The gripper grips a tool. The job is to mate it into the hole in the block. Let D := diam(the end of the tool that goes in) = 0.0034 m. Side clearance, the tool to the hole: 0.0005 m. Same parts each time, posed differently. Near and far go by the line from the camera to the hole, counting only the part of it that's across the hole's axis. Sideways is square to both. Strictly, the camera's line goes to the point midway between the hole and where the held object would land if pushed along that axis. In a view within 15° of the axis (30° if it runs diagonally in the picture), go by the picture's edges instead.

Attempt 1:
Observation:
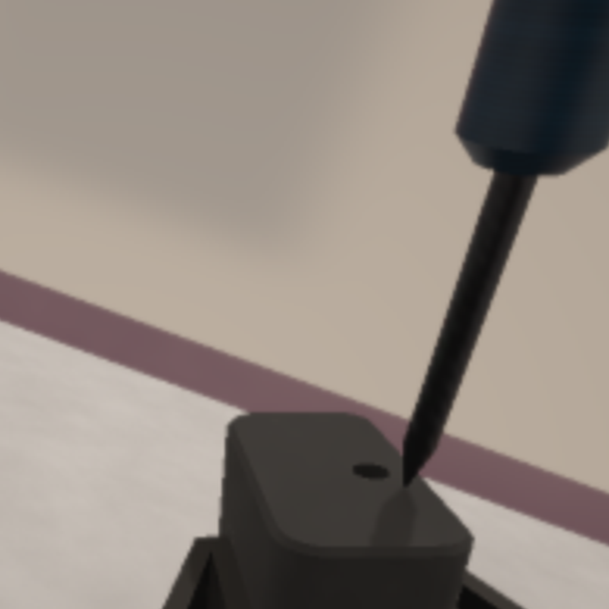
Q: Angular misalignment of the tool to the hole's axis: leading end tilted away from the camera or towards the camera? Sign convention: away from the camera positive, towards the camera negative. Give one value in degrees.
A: 9
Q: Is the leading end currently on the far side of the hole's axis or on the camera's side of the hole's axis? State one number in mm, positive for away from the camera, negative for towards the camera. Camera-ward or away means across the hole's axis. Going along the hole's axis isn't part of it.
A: -3.0
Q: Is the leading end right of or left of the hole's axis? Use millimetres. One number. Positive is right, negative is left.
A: 3.9
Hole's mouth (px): (370,471)
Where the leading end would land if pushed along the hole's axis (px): (405,487)

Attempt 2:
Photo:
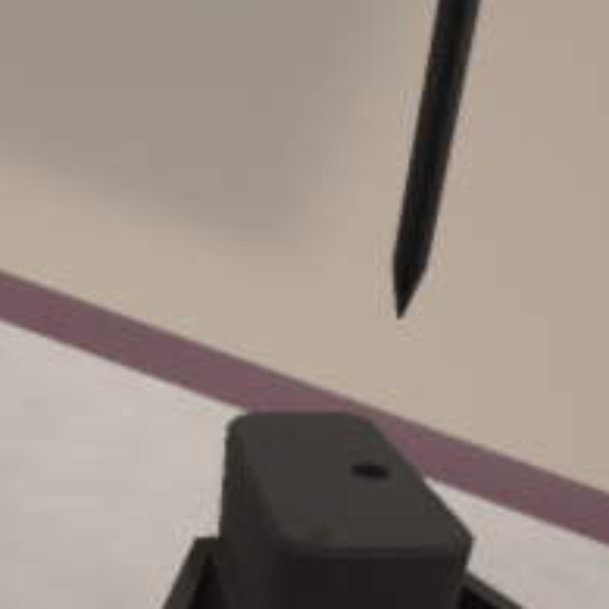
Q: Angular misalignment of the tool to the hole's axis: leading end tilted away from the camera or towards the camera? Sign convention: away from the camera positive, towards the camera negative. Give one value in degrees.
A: 0
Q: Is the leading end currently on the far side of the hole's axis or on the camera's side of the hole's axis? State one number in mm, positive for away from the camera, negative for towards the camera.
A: 0.0
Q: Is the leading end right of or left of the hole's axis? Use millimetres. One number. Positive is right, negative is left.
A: 0.0
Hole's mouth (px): (370,471)
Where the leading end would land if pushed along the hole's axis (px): (370,471)

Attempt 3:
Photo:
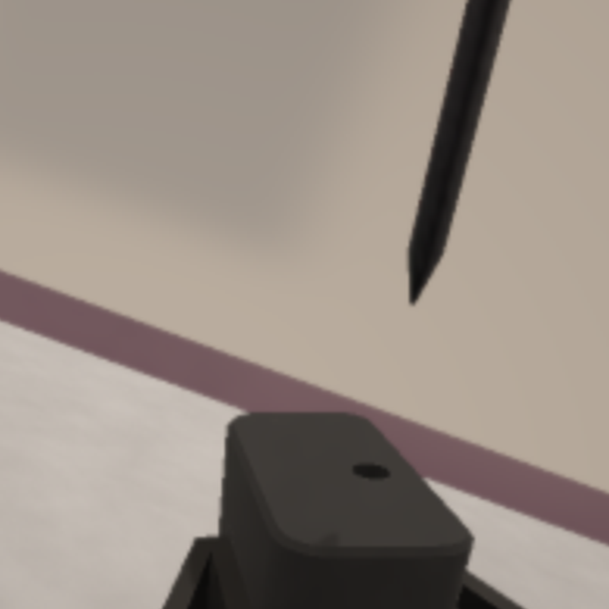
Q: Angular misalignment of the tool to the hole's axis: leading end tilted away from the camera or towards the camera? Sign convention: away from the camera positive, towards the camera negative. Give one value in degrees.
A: 3
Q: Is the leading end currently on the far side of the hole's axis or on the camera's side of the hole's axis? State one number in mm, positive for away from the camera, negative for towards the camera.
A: 0.6
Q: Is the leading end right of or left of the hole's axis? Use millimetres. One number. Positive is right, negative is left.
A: 1.0
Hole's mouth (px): (370,471)
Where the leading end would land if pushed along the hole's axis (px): (380,470)

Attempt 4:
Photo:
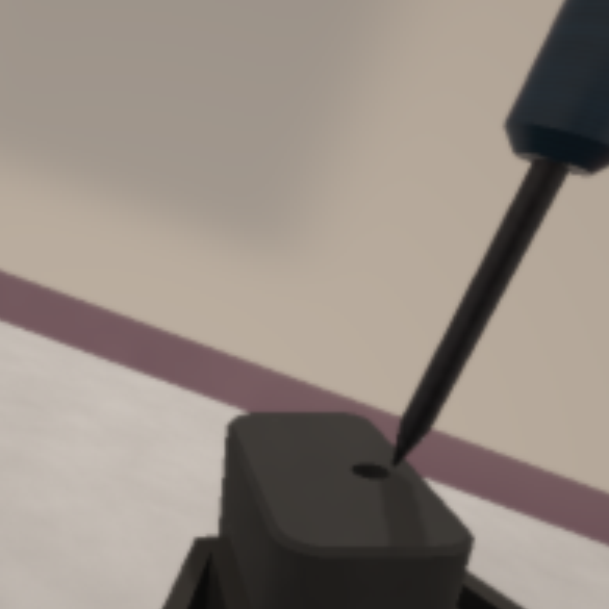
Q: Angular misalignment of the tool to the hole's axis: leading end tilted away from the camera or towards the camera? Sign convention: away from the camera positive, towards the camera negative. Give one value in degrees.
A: -8
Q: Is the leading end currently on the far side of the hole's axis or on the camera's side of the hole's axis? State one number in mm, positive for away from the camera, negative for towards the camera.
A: 1.3
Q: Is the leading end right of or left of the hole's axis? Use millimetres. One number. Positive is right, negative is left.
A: 2.3
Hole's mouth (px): (370,471)
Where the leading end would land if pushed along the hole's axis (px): (393,469)

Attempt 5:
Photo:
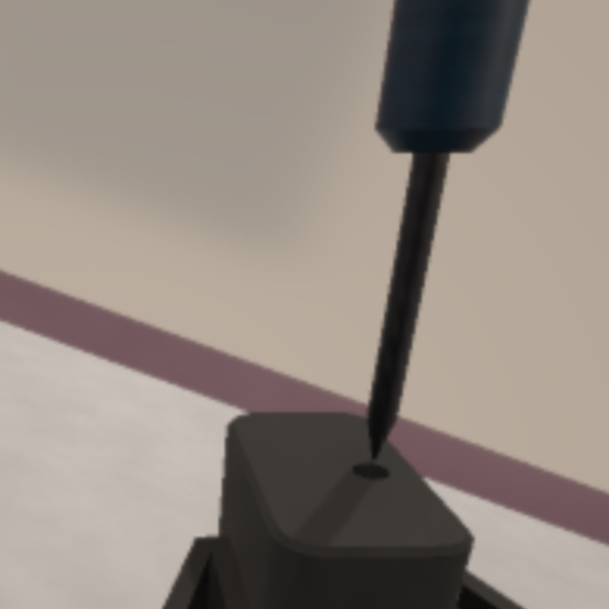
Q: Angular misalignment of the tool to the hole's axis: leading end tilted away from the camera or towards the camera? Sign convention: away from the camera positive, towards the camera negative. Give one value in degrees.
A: 0
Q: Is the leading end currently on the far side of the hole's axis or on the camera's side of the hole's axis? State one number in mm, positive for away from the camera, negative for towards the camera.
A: 3.6
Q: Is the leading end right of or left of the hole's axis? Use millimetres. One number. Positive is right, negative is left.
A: 0.1
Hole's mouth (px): (370,471)
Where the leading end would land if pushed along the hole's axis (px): (373,459)

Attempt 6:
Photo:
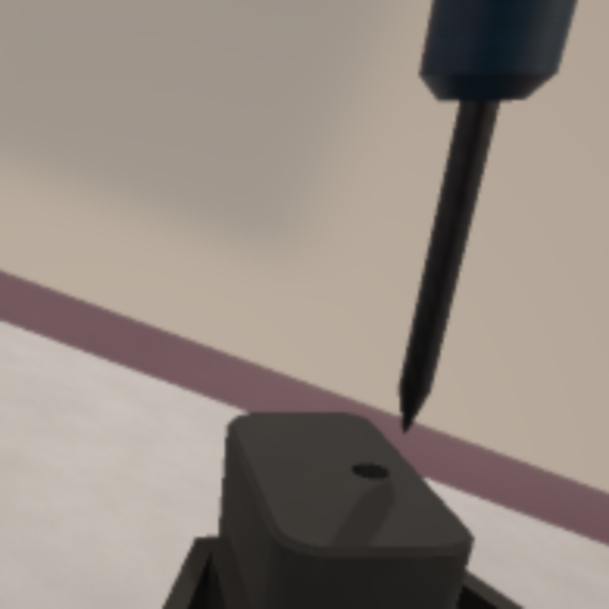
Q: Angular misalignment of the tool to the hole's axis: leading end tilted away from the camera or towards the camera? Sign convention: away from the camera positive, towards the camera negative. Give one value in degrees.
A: 2
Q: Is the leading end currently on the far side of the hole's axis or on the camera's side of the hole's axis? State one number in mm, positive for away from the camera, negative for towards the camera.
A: 2.1
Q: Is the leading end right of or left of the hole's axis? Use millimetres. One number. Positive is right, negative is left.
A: 2.8
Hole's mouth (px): (370,471)
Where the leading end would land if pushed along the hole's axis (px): (397,467)

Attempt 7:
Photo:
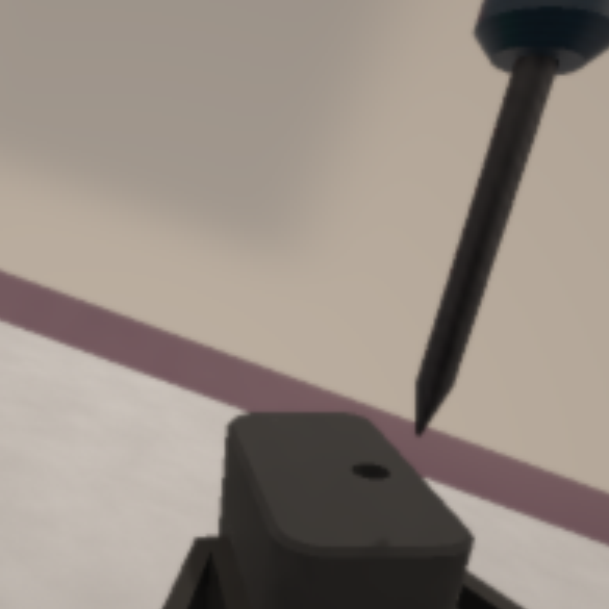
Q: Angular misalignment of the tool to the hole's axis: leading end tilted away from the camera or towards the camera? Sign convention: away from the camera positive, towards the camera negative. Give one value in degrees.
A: -14
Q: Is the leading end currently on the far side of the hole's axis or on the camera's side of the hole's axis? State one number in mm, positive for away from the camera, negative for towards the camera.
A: -8.7
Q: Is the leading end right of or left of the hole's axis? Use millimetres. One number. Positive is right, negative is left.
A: 3.9
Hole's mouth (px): (370,471)
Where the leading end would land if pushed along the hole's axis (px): (401,509)

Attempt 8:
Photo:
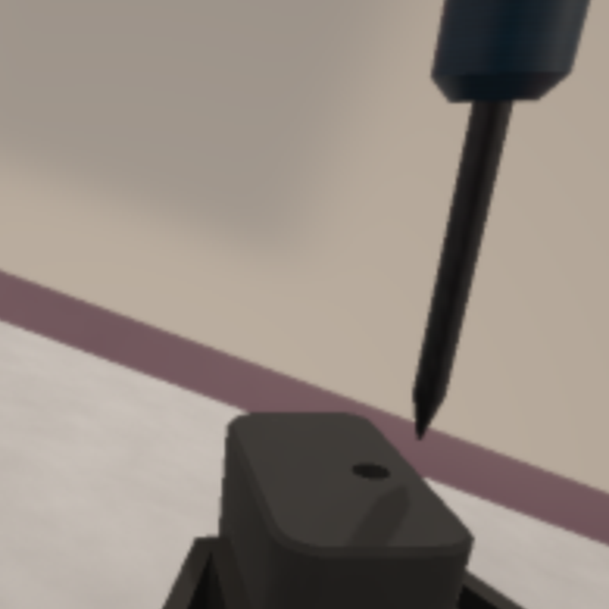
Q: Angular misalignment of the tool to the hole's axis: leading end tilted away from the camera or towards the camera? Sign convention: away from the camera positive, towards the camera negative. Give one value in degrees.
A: 0
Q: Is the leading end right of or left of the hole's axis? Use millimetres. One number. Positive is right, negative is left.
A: 4.4
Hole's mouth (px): (370,471)
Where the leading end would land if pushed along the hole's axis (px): (411,473)
